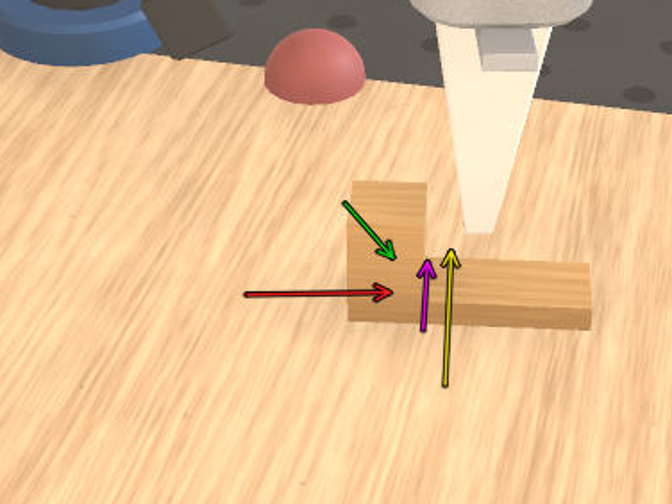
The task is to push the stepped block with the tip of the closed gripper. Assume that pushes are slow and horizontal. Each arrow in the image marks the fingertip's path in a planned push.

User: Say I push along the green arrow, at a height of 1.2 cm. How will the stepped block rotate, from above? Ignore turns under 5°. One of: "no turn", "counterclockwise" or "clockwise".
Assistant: counterclockwise
